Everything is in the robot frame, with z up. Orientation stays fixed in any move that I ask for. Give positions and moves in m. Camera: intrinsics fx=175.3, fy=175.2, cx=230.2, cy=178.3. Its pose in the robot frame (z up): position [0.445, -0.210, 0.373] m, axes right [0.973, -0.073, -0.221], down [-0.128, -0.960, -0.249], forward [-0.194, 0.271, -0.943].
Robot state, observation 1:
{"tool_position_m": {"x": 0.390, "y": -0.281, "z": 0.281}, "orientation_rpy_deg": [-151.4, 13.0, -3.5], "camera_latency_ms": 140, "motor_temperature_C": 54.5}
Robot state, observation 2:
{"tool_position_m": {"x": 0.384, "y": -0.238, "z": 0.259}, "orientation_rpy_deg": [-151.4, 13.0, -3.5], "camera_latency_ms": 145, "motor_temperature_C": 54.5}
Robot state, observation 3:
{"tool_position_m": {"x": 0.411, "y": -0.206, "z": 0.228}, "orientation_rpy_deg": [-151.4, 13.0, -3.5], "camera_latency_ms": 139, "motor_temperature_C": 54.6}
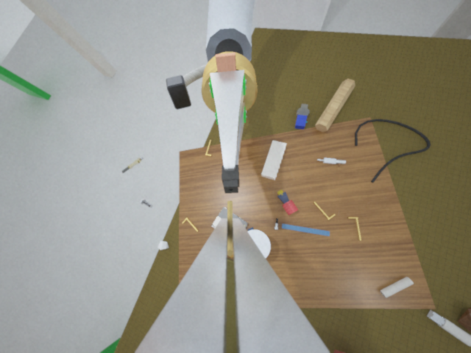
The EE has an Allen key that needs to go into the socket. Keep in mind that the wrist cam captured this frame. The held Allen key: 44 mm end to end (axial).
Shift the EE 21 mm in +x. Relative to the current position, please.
{"x": 0.021, "y": 0.000, "z": 0.000}
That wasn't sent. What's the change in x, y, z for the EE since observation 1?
{"x": 0.021, "y": 0.075, "z": -0.053}
